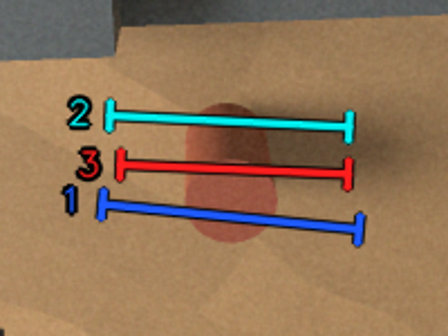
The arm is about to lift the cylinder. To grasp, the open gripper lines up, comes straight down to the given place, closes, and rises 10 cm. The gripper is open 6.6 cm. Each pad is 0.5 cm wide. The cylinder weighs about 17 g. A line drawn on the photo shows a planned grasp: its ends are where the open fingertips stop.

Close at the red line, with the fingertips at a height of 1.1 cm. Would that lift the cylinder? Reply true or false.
true
